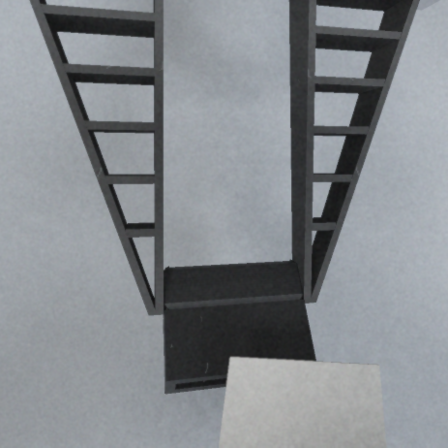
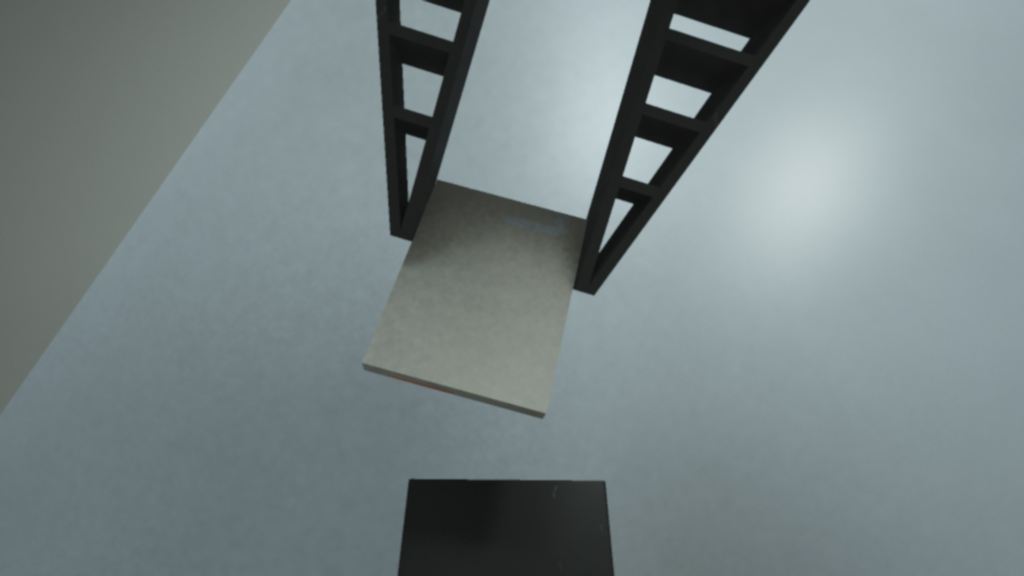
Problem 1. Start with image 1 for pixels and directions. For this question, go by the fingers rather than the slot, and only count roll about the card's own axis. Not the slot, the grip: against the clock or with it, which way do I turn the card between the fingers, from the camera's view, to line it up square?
against
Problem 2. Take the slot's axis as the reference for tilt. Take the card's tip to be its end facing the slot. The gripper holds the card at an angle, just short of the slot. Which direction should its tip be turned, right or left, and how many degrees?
Left, 11.5 degrees
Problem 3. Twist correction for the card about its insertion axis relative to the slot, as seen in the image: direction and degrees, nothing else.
clockwise 7.2°
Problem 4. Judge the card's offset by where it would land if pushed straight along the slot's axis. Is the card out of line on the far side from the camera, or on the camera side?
On the camera side, 18.0 mm.
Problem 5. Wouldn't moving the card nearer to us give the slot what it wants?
No
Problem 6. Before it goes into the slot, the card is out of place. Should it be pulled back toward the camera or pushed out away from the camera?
Pushed out
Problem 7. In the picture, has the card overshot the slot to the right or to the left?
It has overshot to the right.
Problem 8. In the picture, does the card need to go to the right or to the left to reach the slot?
It needs to go to the left.
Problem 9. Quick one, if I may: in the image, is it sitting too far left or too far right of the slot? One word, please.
right
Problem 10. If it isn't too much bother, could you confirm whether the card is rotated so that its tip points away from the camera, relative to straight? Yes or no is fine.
Yes
